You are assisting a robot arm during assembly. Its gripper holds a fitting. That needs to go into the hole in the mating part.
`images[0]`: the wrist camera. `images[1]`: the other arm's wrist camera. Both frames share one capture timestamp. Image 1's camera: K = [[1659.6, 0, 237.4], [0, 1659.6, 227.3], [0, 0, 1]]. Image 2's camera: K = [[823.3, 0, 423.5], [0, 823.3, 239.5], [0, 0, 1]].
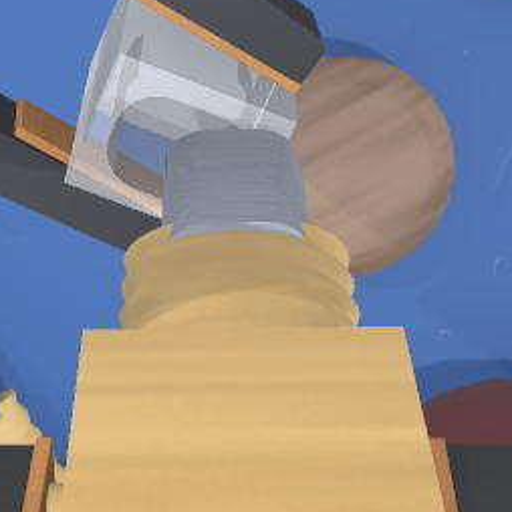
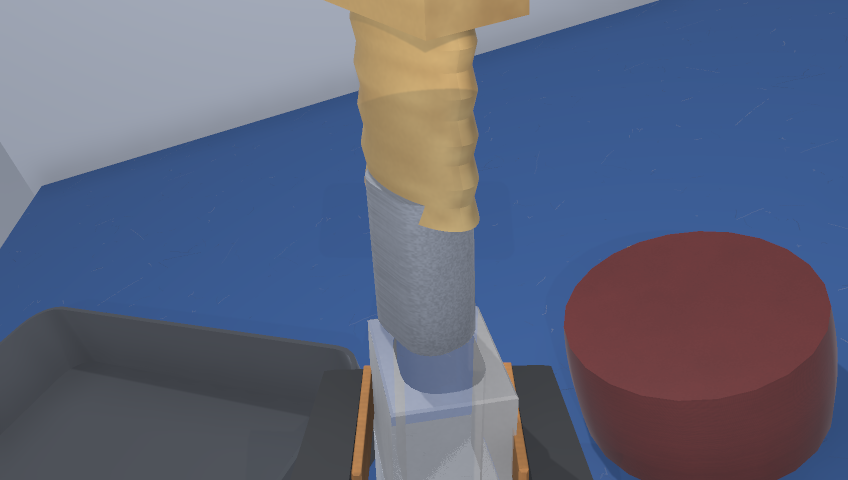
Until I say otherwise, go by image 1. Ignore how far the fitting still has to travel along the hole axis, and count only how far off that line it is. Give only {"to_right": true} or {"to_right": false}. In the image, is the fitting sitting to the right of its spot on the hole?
{"to_right": true}

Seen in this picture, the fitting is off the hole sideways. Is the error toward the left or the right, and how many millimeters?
Toward the right, 7 mm

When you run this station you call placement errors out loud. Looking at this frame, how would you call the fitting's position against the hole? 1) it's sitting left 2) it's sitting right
2

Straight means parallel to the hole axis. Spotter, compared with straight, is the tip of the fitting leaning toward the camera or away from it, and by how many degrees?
Away from the camera, 2°

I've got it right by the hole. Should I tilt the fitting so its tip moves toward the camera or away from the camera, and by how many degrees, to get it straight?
Tip toward the camera, 2°

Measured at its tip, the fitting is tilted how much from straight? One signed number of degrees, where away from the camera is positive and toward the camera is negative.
+2°

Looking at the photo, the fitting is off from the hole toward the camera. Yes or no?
No

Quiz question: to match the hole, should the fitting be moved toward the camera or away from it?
Toward it

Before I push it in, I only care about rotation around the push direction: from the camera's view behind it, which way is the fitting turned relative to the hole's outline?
Counterclockwise

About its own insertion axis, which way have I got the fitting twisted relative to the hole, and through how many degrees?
Counterclockwise, through 23 degrees.
